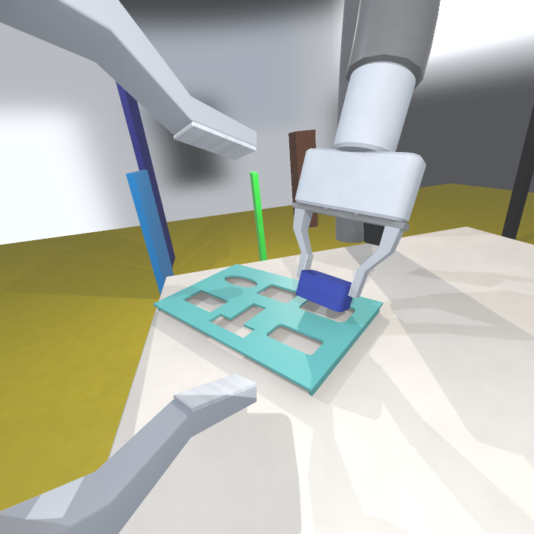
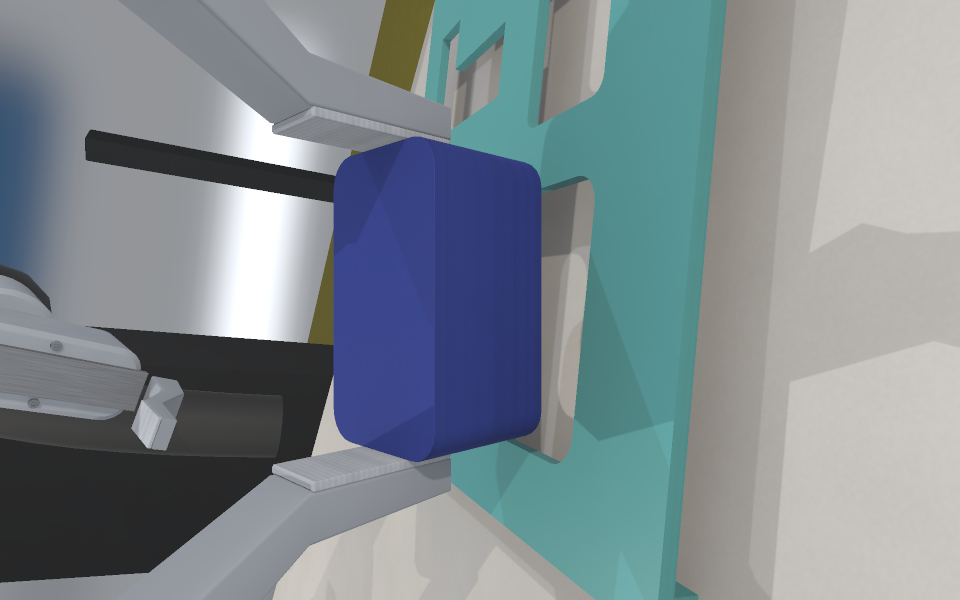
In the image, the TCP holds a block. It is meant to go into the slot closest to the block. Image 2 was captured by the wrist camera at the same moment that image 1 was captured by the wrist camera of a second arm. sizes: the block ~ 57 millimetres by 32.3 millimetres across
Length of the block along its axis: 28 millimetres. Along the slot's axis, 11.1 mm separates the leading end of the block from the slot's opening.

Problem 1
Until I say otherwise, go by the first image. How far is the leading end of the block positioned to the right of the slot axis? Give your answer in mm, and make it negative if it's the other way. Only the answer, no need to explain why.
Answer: -5.0
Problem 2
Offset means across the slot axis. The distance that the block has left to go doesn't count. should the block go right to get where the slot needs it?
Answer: yes
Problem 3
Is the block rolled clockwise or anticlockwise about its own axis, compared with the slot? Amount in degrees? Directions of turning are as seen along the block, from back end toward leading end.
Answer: 2 degrees anticlockwise
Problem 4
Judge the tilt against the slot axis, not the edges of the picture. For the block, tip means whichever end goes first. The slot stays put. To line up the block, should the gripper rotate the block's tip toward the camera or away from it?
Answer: Rotate the tip 16° away from the camera.
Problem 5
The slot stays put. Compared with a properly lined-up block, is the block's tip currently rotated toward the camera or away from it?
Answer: The tip is rotated 16° toward the camera.
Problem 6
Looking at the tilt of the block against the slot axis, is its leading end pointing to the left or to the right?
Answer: Left
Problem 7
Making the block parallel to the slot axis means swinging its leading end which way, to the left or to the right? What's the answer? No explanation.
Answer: Right
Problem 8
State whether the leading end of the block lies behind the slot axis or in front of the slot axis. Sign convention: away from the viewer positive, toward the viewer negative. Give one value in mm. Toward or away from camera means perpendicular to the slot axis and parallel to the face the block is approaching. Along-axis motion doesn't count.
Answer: -3.4
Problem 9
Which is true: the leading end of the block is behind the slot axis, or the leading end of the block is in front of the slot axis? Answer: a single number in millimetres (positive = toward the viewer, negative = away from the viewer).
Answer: 3.4
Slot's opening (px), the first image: [326, 308]
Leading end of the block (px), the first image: [321, 301]
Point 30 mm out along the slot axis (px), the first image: [326, 284]
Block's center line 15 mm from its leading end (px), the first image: [325, 288]
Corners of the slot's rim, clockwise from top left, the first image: [296, 307], [312, 295], [357, 308], [343, 323]
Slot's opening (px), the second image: [539, 316]
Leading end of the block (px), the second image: [485, 299]
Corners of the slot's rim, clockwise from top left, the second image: [517, 196], [597, 169], [568, 472], [493, 434]
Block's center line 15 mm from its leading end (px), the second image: [433, 299]
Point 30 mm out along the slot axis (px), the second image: [409, 302]
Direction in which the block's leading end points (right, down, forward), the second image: [0.71, 0.00, 0.70]
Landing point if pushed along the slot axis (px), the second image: [529, 304]
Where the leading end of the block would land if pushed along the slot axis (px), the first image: [322, 309]
